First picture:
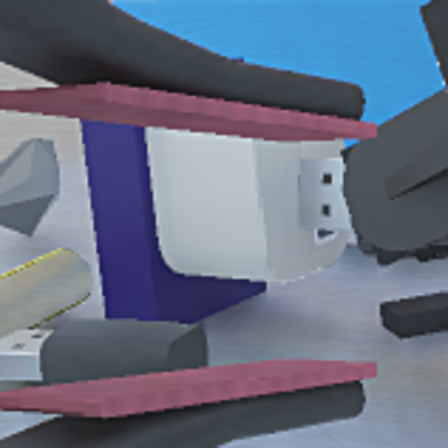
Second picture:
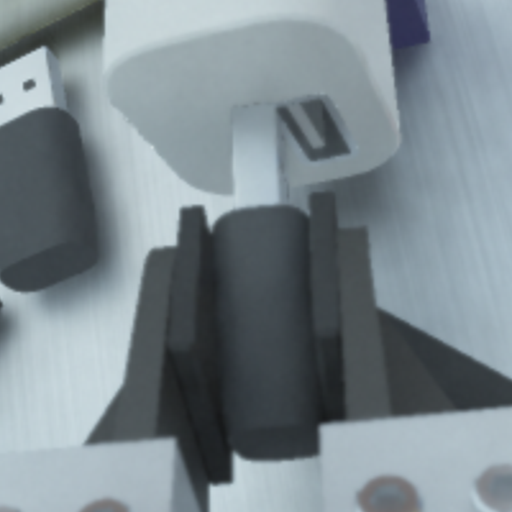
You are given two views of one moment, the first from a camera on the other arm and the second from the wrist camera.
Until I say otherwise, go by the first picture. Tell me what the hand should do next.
Twist the held USB plug 12 degrees anticlockwise, as seen from its tail end. Move the held USB plug 1.3 mm toward the bottom of the picture and 5.7 mm away from the viewer. Then guide it straight in.
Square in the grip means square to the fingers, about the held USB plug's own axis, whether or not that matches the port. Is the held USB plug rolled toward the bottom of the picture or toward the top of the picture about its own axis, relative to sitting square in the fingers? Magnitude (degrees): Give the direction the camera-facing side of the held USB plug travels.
0 degrees
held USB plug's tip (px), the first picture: (306, 193)
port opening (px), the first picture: (323, 201)
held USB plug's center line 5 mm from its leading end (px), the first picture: (330, 194)
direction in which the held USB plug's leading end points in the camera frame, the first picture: [-0.87, -0.06, 0.49]
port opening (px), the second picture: (315, 131)
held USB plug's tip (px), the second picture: (260, 133)
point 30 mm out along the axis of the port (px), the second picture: (335, 404)
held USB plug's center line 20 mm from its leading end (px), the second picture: (270, 310)
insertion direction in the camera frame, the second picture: [-0.08, -0.95, 0.29]
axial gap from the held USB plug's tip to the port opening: 0.4 mm
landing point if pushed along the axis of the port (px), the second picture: (259, 129)
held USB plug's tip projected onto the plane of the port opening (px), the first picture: (304, 193)
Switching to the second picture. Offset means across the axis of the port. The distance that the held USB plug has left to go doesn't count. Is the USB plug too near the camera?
Yes
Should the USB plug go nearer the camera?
No
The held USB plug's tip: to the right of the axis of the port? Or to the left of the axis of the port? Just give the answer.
left
